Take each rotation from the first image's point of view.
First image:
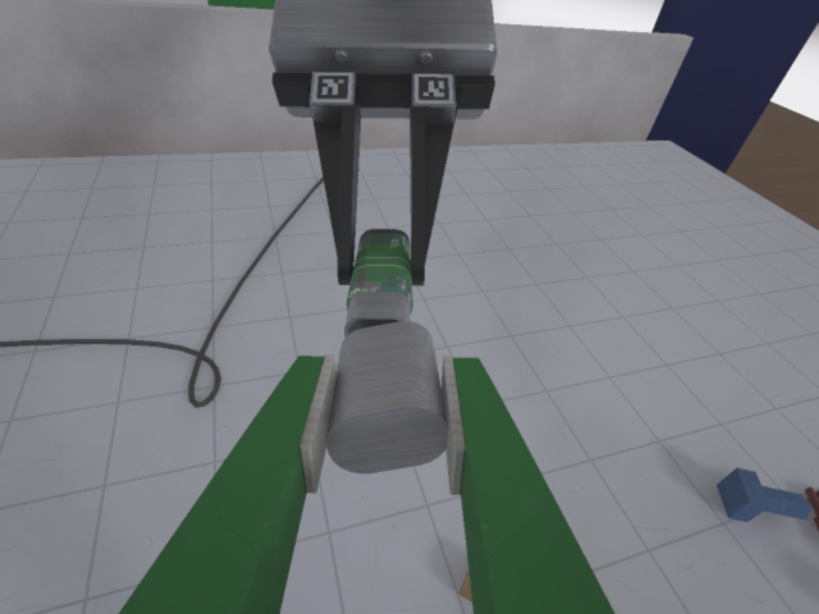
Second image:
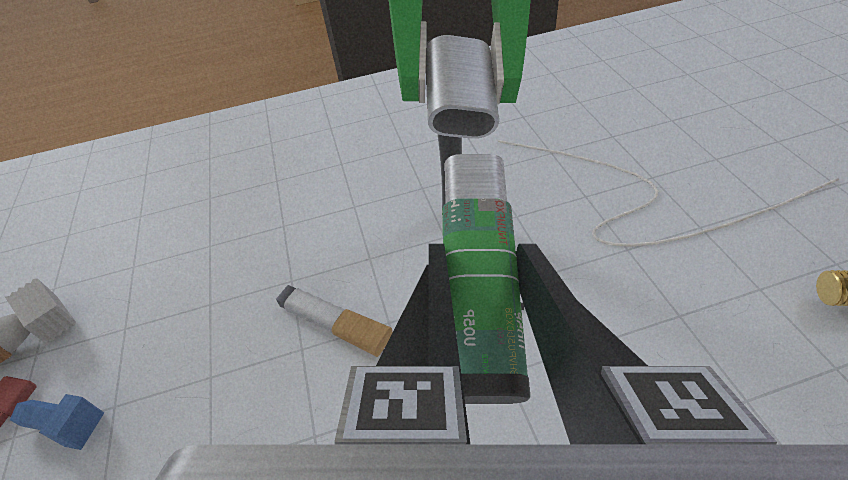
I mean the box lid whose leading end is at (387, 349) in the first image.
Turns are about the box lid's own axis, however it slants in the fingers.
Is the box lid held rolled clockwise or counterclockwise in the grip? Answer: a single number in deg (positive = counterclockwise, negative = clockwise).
11
